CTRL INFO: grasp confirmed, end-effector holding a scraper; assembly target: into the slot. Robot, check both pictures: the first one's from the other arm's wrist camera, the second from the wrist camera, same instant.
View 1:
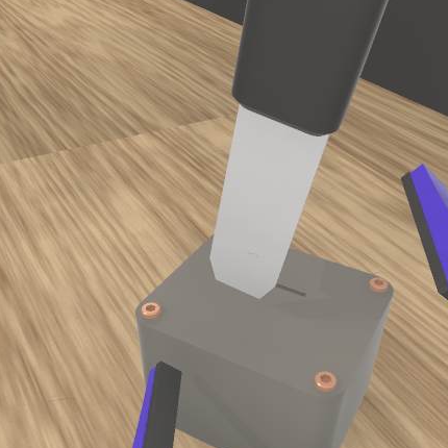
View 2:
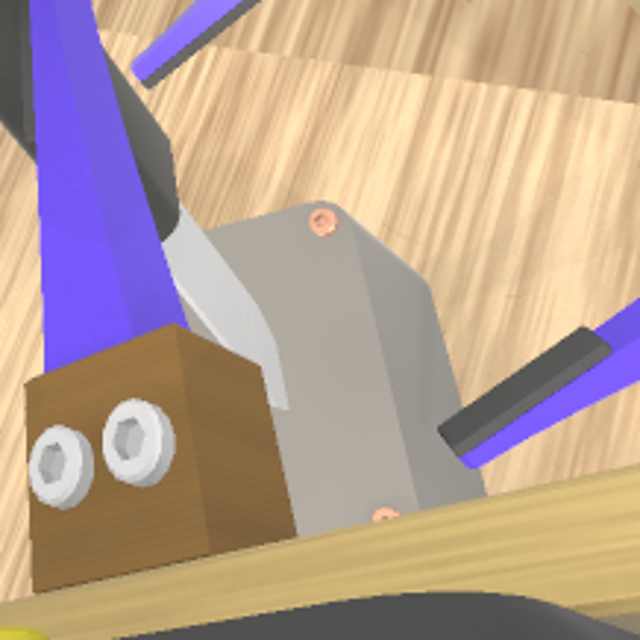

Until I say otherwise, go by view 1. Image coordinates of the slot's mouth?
x=276, y=284
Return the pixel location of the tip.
x=237, y=288
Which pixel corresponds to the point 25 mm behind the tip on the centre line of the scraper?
x=254, y=227
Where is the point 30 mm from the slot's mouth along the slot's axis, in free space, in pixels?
x=283, y=204
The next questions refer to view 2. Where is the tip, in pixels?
x=280, y=375
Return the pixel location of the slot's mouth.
x=209, y=390
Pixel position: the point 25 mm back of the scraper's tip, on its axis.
x=227, y=305
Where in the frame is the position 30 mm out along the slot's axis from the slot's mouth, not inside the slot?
x=132, y=353
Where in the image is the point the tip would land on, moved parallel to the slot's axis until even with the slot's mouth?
x=308, y=390
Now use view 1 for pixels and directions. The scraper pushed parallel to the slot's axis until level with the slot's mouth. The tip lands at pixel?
x=237, y=319
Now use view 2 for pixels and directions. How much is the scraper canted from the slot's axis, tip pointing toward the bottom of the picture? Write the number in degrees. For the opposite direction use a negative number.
14
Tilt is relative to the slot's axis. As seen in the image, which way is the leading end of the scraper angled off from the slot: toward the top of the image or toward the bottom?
bottom
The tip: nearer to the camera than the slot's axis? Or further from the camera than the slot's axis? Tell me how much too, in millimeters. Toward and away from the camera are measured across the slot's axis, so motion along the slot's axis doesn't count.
19.7 mm nearer
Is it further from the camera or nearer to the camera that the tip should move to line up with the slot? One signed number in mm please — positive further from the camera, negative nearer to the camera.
19.7
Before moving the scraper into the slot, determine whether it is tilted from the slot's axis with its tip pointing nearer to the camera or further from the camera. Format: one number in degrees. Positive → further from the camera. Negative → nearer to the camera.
-2
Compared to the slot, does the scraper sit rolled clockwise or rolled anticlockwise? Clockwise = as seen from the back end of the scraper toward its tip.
Anticlockwise
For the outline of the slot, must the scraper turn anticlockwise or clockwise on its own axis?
Clockwise
